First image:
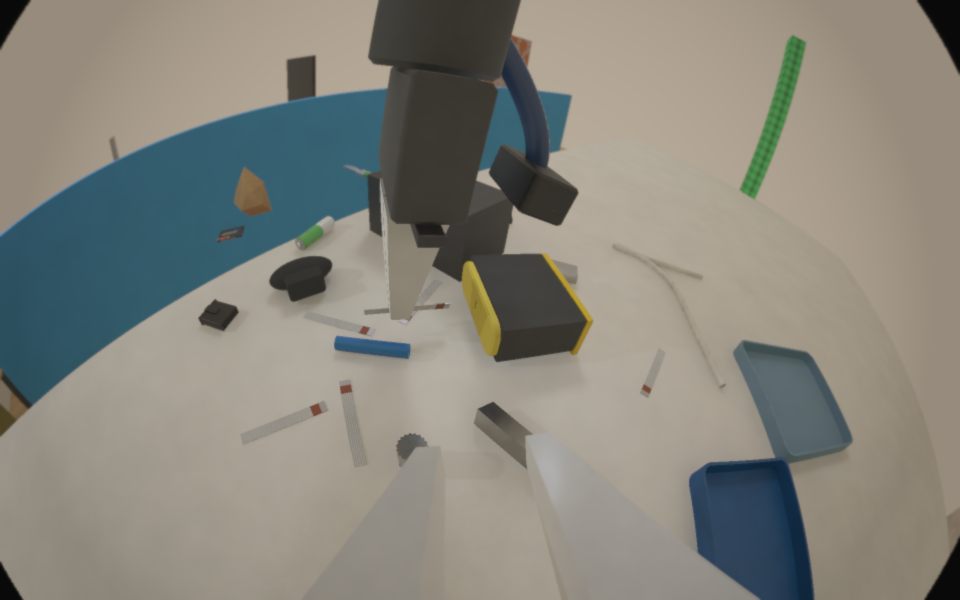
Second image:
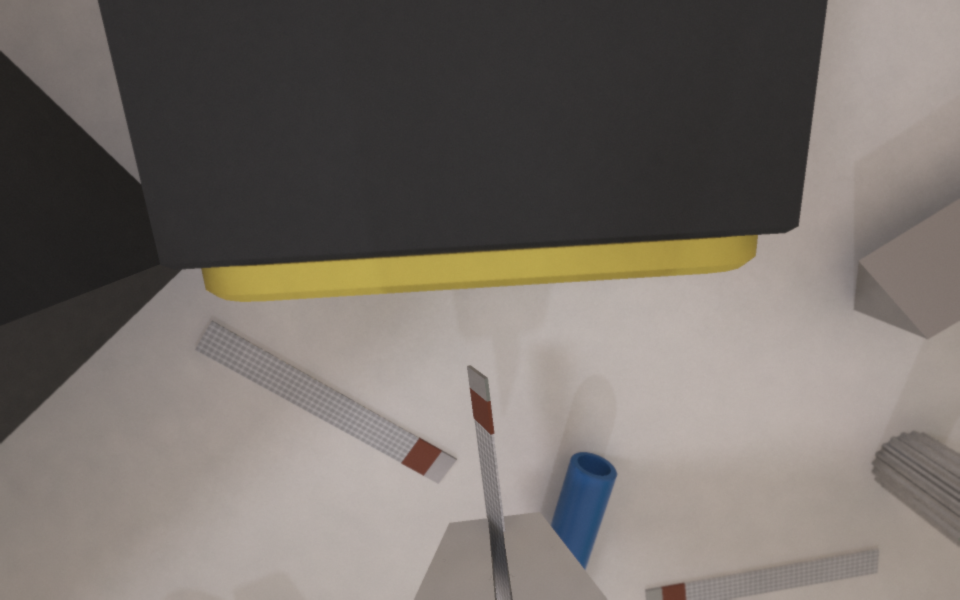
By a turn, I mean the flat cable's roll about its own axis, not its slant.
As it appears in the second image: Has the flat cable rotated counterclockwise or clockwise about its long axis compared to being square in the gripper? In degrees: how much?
21 deg counterclockwise
